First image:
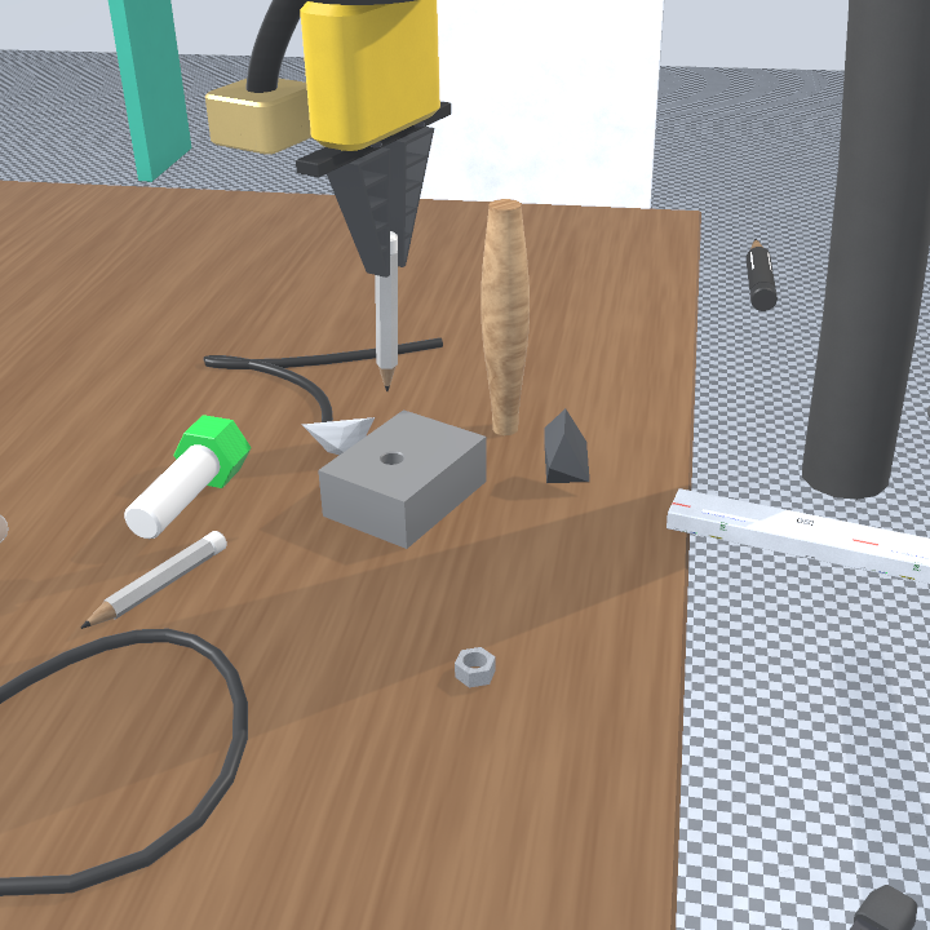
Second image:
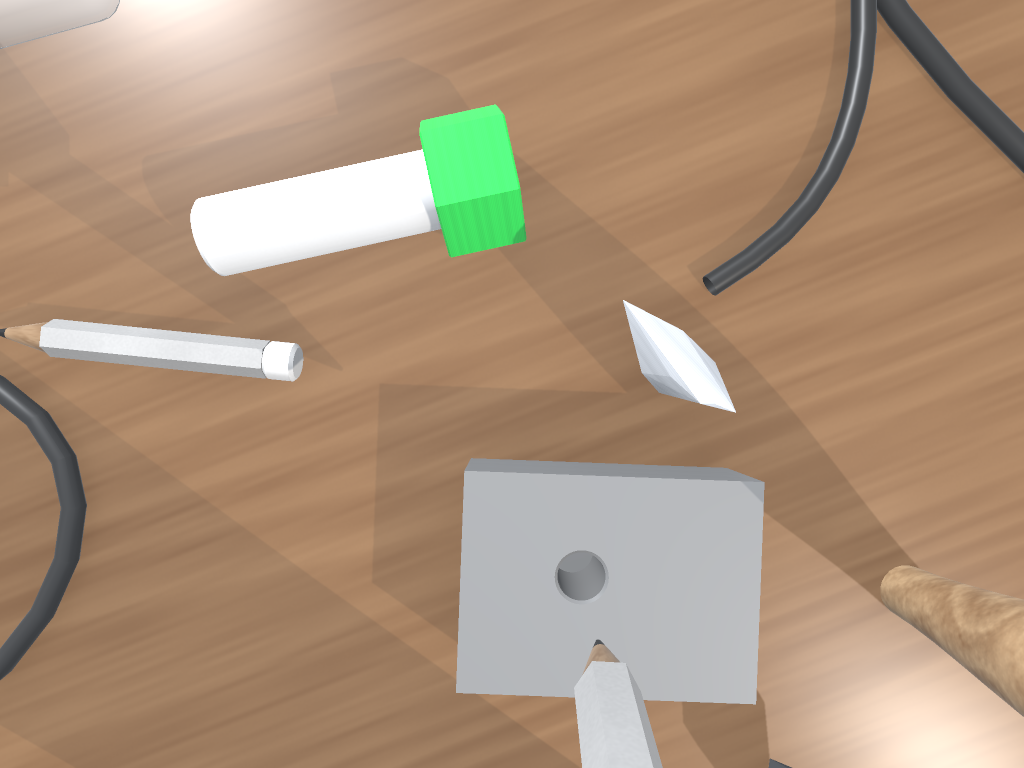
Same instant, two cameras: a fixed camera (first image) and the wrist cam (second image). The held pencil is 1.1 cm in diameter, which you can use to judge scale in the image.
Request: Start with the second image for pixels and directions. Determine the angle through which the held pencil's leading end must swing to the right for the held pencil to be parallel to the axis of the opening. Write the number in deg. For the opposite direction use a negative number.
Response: -4
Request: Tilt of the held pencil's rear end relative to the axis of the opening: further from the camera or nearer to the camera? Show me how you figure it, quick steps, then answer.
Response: If it were straight, the held pencil would be seen about 22° from end-on
It's seen about 26° from end-on
Its rear end leans 26 - 22 = 4° further from the camera, so its leading end points nearer to the camera
So: Further
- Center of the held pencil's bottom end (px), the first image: (387, 391)
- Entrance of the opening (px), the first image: (392, 457)
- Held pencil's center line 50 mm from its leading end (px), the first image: (386, 305)
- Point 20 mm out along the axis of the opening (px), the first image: (390, 425)
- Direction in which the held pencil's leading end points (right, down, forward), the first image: [-0.03, 0.80, 0.60]
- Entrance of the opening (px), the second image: (581, 577)
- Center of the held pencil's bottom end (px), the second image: (598, 642)
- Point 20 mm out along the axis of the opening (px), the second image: (591, 603)
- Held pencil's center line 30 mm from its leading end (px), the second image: (617, 740)
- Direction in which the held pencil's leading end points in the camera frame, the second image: [0.04, -0.09, 1.00]
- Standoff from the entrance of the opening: 41.2 mm
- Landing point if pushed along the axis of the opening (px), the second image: (576, 578)
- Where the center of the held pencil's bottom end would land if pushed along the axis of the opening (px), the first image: (391, 459)
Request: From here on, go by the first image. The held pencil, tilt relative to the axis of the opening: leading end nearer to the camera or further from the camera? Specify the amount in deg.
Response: Further, 5°
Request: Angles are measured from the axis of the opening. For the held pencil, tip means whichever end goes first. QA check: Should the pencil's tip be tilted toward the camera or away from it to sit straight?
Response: The tip should be tilted 5° toward the camera.
